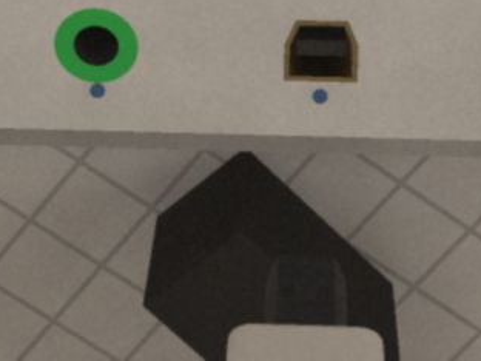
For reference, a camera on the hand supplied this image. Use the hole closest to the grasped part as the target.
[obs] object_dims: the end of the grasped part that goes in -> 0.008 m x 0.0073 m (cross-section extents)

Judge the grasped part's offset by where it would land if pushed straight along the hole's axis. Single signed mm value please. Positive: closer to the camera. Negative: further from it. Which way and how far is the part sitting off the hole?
-4

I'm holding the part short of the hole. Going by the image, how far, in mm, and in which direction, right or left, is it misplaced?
2 mm, left

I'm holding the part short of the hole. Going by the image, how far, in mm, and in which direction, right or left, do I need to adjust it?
2 mm, right
